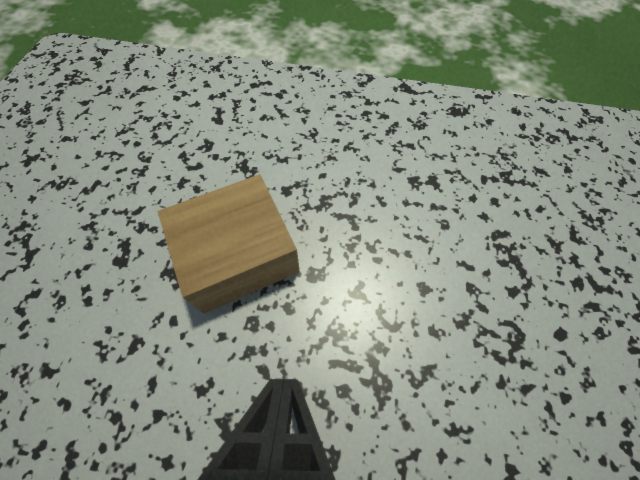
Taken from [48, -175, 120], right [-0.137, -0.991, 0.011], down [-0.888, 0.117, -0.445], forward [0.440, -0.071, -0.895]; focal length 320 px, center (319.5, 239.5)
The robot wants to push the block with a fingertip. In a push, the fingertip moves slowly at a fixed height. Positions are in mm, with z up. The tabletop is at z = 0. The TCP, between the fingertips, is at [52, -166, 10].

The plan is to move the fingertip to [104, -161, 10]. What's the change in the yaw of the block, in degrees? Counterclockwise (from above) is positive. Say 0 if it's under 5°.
21
